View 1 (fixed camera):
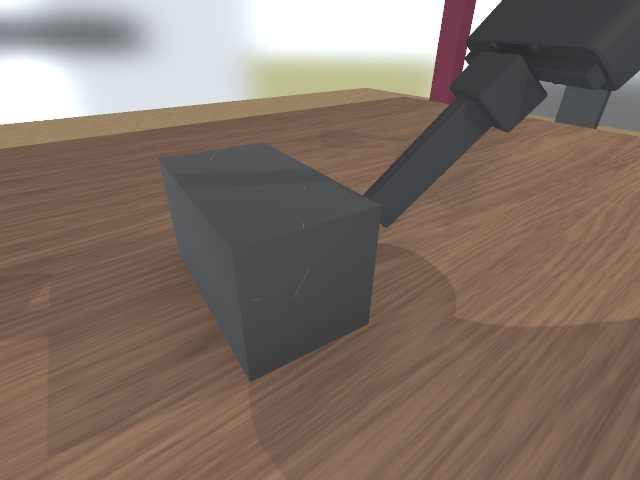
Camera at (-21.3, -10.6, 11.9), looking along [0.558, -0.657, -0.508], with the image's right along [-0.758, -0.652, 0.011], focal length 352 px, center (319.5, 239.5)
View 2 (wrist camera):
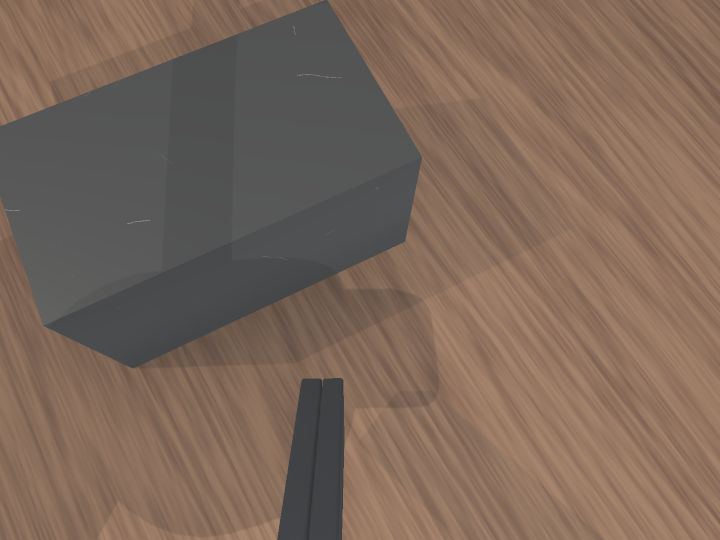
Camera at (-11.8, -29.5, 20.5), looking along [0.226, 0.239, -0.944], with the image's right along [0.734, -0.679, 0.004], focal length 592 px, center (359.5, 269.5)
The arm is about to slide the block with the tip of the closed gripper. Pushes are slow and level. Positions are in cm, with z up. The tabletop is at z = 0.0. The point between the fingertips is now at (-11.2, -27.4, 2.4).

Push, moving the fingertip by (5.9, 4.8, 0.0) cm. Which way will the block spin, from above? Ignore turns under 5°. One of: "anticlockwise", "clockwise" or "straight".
anticlockwise
